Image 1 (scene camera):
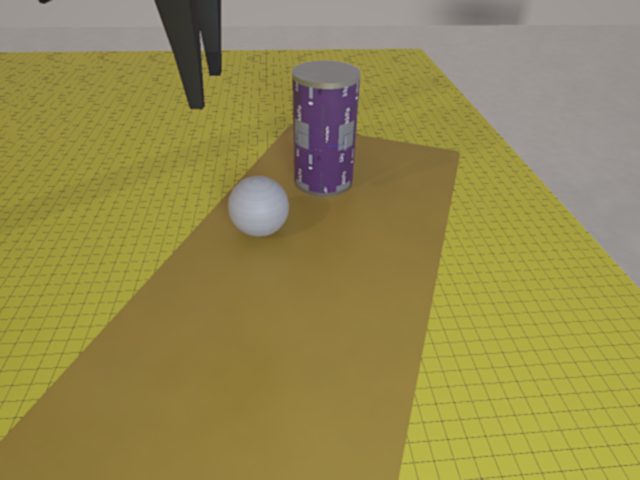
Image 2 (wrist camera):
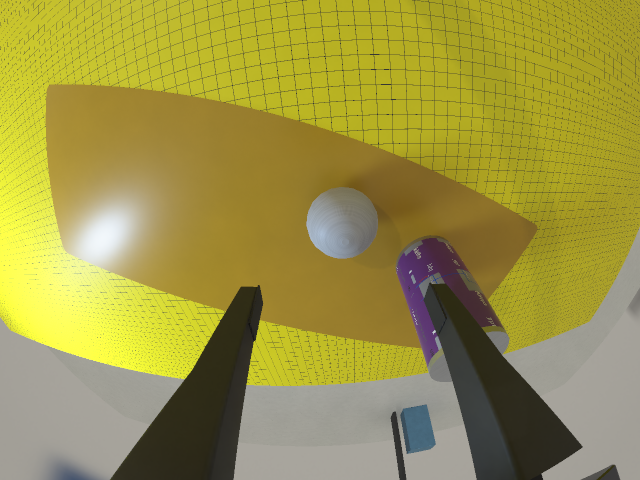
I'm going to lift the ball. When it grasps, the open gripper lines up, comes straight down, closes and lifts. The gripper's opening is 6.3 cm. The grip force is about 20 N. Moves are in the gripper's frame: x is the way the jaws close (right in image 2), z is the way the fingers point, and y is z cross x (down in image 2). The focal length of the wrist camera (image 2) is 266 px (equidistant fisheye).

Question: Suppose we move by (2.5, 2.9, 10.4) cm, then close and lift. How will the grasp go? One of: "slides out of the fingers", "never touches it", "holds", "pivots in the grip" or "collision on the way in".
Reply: collision on the way in

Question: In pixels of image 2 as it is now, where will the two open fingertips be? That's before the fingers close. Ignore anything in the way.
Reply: (323, 224) and (404, 225)

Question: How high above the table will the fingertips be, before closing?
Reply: 3.5 cm
